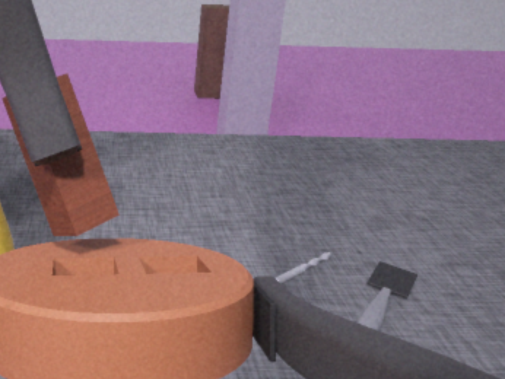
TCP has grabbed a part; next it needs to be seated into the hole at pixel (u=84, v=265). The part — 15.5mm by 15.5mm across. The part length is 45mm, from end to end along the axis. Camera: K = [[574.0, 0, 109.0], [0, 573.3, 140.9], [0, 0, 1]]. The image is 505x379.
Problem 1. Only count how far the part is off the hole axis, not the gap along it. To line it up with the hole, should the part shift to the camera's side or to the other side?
the camera's side
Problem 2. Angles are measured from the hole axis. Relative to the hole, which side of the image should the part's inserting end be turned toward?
Left
